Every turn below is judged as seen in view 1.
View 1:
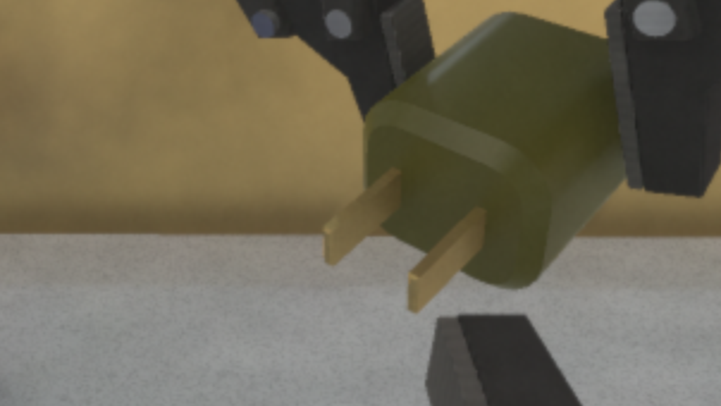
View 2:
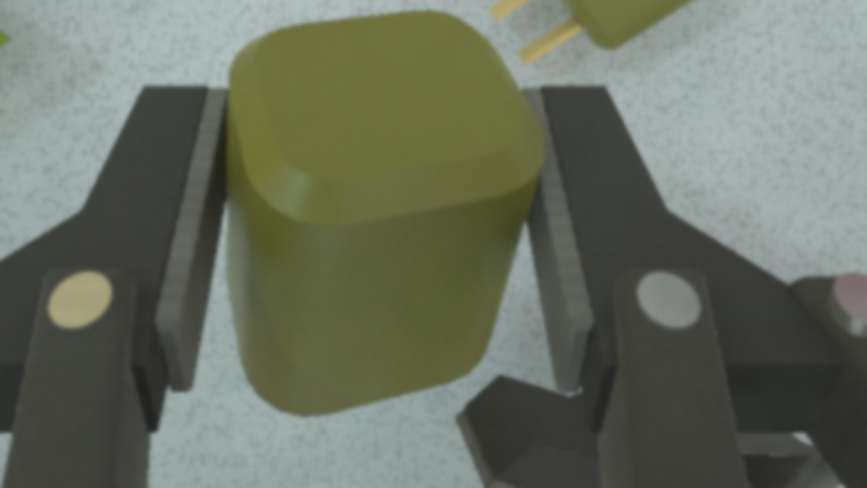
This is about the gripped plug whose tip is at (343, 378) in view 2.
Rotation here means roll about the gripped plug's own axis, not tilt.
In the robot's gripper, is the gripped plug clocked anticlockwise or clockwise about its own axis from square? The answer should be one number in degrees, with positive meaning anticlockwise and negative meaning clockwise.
-17
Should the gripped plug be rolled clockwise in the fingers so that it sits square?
No
